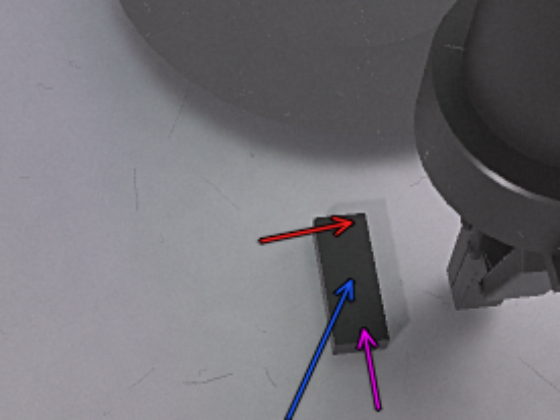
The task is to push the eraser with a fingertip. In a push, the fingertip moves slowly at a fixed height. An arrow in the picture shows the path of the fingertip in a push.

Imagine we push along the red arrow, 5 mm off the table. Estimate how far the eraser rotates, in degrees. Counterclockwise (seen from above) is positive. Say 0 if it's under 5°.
-40

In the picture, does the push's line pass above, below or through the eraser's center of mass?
Above it

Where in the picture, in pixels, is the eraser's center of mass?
(349, 282)

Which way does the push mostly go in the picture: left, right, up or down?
right

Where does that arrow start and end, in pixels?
From (261, 241) to (350, 222)
